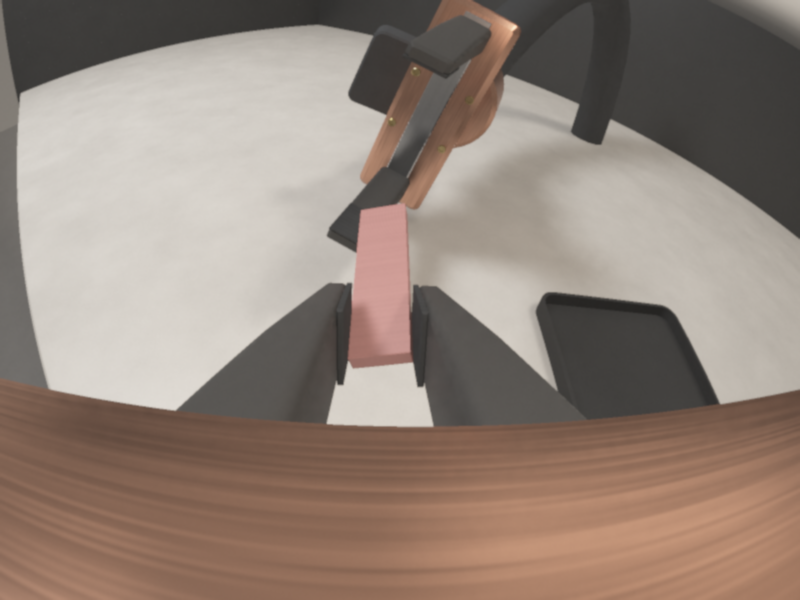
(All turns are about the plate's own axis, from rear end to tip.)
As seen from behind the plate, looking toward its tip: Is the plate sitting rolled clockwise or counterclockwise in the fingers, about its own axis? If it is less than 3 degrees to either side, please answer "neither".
counterclockwise
